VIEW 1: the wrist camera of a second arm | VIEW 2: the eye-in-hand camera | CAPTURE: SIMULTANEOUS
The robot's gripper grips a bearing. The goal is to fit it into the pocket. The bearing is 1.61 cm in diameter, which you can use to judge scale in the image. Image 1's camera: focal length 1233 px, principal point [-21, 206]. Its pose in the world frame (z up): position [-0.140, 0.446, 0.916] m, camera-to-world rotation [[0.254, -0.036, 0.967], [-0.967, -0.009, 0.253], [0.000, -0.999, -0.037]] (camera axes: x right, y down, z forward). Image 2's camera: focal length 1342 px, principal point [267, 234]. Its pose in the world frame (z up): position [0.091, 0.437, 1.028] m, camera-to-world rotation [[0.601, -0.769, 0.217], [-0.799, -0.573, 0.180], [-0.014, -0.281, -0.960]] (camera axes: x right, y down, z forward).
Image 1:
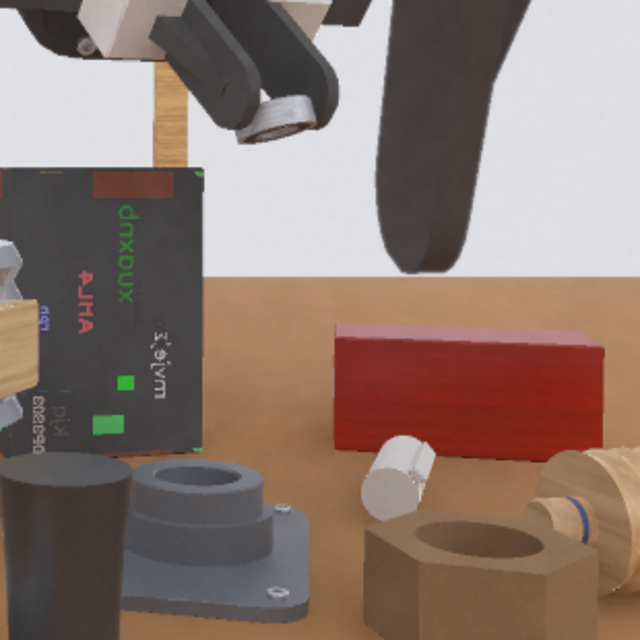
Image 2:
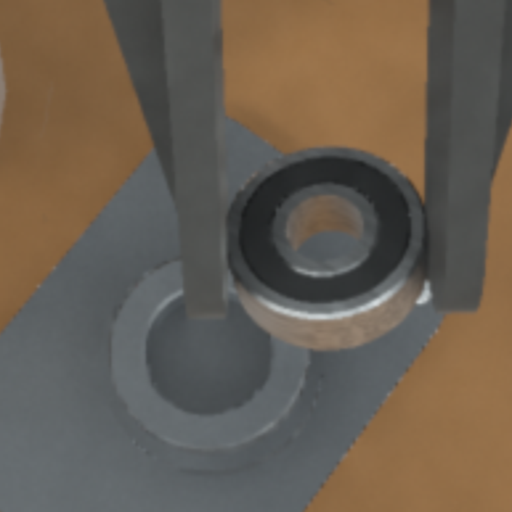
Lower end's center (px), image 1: [277, 133]
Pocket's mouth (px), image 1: [196, 474]
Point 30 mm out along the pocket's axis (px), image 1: [197, 328]
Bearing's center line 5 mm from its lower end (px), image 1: [271, 109]
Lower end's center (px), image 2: [330, 262]
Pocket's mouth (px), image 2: [208, 348]
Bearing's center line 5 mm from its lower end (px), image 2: [325, 230]
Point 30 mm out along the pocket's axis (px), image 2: [193, 295]
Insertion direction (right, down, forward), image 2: [0.01, 0.28, 0.96]
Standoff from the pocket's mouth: 70 mm
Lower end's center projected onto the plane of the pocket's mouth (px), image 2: [314, 400]
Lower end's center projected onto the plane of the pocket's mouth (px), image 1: [274, 475]

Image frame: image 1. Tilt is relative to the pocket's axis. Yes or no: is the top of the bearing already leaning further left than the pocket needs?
yes

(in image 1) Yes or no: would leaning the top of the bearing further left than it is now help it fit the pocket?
no

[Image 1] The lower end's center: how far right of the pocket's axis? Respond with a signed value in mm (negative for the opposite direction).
16

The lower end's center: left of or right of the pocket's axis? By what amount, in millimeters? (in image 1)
16 mm right

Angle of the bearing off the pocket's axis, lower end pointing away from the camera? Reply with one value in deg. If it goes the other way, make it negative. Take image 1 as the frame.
-9

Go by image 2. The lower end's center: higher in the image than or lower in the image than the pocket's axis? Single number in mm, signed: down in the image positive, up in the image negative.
7

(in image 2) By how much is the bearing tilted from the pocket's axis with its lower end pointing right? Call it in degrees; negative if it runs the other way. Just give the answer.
6

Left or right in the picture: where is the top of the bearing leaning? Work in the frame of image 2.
Left
